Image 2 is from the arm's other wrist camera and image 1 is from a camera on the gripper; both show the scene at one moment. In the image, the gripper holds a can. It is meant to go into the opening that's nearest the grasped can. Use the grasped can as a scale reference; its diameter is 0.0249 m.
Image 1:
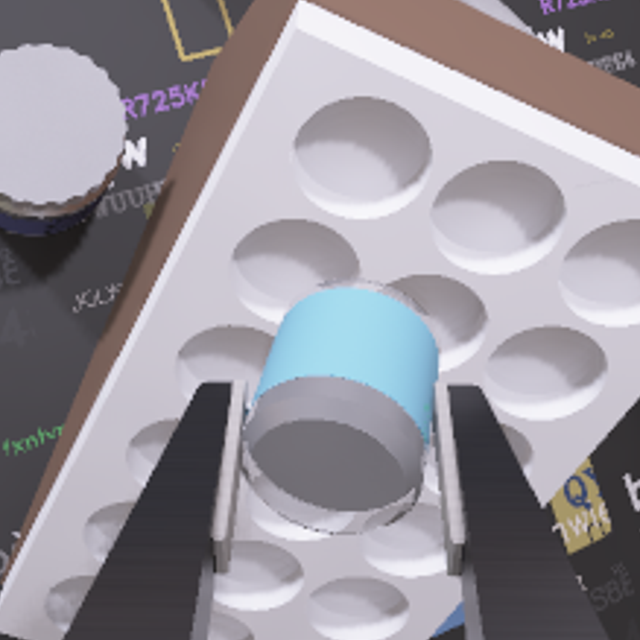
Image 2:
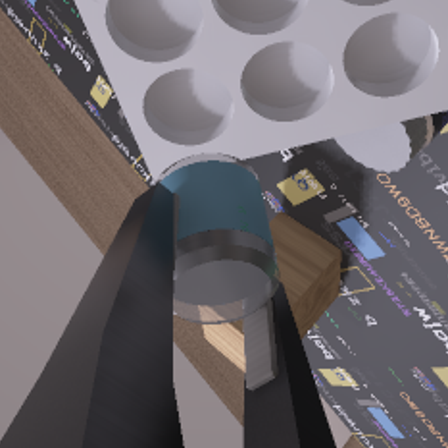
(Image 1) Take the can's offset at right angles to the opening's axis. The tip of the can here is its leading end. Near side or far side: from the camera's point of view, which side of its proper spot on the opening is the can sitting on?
Far side

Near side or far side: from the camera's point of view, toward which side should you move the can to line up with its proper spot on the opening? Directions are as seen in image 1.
Near side

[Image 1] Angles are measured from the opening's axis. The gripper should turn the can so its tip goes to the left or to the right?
So the tip goes to the left.

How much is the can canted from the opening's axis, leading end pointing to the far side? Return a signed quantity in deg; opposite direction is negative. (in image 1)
1

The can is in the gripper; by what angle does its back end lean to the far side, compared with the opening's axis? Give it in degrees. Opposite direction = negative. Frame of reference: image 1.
-1

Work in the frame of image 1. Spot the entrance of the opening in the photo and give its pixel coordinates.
[361, 159]

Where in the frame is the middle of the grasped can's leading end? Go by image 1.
[361, 336]

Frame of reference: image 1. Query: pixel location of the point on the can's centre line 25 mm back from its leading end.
[331, 456]

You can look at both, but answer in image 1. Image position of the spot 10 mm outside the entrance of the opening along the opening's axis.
[362, 188]

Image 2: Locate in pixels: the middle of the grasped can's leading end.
[205, 186]

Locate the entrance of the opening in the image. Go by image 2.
[188, 108]

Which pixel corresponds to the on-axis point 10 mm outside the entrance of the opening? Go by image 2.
[186, 127]

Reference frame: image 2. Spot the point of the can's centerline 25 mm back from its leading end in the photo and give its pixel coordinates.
[217, 277]

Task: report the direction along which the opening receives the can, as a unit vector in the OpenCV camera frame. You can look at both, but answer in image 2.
[0.01, -0.50, 0.87]

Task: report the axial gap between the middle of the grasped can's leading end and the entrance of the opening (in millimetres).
41.4 mm

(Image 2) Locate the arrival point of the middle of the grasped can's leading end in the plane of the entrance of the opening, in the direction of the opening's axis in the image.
[208, 94]

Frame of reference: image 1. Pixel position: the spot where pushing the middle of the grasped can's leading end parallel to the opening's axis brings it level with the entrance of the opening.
[359, 194]

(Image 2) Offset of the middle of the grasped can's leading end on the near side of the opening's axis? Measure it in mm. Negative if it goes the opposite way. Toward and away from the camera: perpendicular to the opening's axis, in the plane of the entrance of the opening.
5.2
